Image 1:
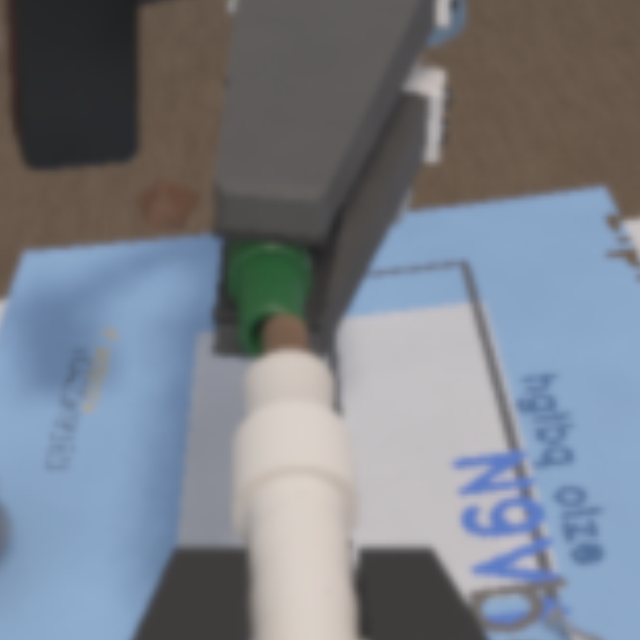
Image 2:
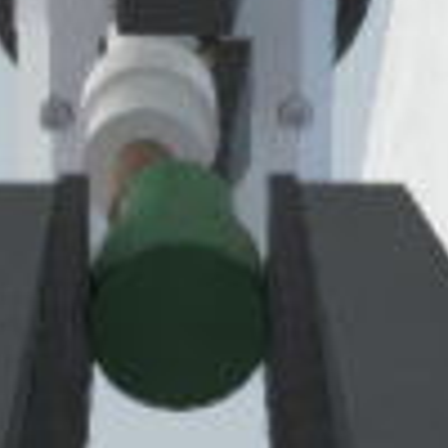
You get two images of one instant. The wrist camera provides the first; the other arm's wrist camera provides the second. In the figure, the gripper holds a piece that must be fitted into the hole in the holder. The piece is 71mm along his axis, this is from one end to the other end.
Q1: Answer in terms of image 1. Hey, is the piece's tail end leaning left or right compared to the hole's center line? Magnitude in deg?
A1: 0 degrees
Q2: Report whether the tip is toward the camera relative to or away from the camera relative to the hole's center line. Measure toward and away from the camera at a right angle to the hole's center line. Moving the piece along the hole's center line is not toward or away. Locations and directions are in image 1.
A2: toward
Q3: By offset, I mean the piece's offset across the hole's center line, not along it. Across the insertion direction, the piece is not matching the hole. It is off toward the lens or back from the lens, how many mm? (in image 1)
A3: Toward the lens, 3 mm.
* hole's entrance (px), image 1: (272, 336)
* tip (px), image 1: (284, 331)
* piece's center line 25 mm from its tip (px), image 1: (292, 446)
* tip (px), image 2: (141, 217)
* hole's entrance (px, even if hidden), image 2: (178, 213)
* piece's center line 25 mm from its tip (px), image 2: (147, 135)
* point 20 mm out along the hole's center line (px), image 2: (178, 144)
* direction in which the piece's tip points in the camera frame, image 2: [0.00, 0.28, -0.96]
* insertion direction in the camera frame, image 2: [0.00, 0.28, -0.96]
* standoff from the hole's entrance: 4 mm
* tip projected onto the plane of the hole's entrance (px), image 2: (141, 231)
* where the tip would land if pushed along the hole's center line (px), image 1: (284, 318)
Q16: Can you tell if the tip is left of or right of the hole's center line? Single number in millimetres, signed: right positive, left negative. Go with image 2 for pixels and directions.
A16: -3
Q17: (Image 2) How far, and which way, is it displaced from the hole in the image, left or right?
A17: 3 mm left
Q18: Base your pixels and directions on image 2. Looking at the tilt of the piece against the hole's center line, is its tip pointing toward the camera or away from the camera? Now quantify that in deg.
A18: 0 degrees
